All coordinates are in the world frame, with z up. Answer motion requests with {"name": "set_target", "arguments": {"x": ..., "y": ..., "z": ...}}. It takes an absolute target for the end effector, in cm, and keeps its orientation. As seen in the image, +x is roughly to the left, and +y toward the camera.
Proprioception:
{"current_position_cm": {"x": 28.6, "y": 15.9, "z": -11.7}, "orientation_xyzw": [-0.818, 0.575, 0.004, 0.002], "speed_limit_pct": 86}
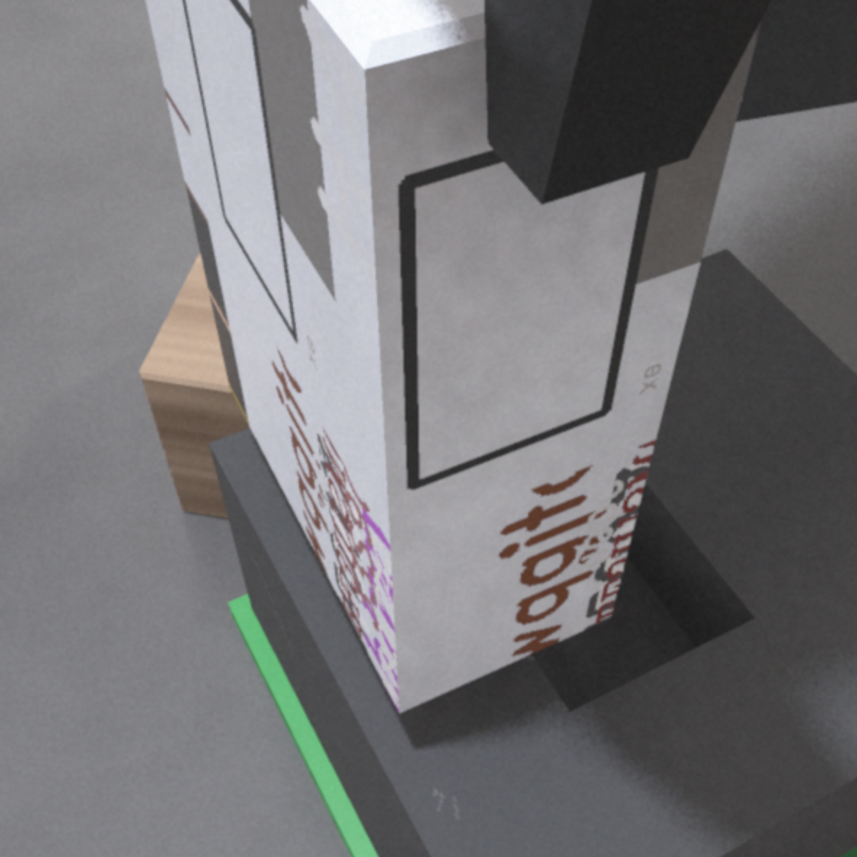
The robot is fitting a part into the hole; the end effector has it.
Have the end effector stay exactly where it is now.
{"name": "set_target", "arguments": {"x": 28.6, "y": 15.9, "z": -11.7}}
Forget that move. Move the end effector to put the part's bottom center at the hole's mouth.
{"name": "set_target", "arguments": {"x": 26.6, "y": 15.5, "z": -12.7}}
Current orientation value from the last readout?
[-0.818, 0.575, 0.004, 0.002]
